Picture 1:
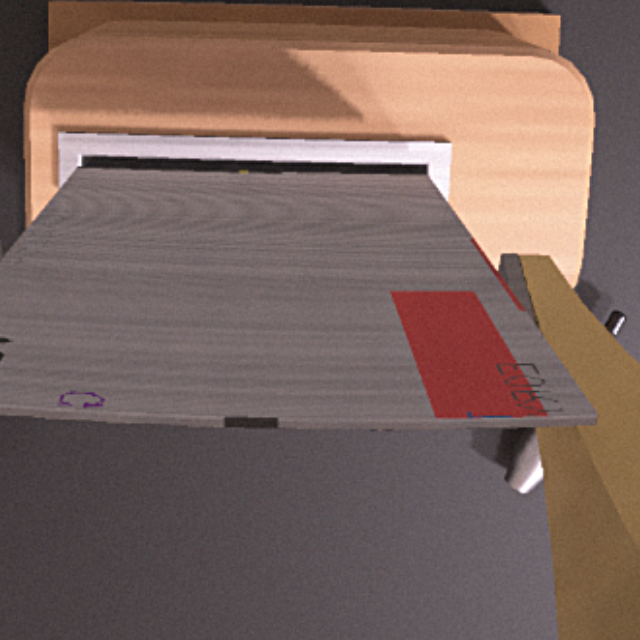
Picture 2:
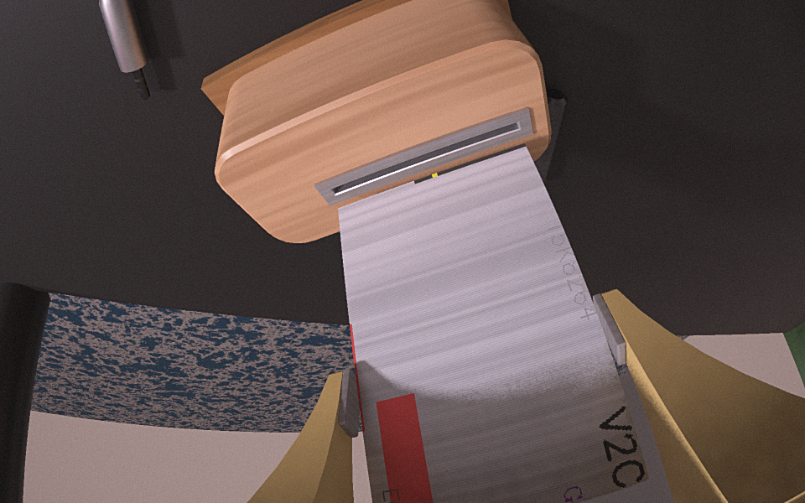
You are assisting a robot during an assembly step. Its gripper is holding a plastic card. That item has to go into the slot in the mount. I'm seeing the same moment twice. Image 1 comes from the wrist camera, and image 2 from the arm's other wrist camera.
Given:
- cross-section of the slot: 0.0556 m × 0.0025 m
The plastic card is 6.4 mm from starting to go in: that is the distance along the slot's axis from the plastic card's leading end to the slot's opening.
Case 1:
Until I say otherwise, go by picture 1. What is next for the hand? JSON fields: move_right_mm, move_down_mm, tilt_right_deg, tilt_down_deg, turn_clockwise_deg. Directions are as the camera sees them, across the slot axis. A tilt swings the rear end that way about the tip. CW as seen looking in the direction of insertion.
{"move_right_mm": 0.1, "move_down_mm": 0.5, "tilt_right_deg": 0, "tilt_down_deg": 0, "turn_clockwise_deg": 0}

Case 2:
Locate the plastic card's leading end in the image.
(253, 174)

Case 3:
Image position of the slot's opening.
(254, 168)

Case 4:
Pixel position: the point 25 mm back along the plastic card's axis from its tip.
(251, 215)

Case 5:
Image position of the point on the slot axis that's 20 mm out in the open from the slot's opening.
(252, 198)

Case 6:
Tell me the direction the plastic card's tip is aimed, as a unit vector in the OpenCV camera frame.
[0.02, -0.13, 0.99]

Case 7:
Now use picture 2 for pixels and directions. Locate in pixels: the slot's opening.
(424, 158)

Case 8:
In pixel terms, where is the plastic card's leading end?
(429, 175)

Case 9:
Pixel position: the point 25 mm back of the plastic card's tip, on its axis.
(449, 252)

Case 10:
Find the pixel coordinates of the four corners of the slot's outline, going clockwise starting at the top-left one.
(331, 189), (518, 122), (519, 129), (335, 194)

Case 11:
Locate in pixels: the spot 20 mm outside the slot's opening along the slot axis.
(439, 214)

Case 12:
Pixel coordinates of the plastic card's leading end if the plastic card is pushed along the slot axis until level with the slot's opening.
(424, 159)

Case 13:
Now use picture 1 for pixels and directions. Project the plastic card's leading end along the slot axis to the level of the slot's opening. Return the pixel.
(253, 165)

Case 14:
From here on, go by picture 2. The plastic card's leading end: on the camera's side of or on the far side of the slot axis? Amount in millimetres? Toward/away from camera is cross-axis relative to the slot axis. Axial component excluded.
1 mm to the far side

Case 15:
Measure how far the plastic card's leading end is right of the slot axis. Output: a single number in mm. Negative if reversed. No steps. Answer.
0
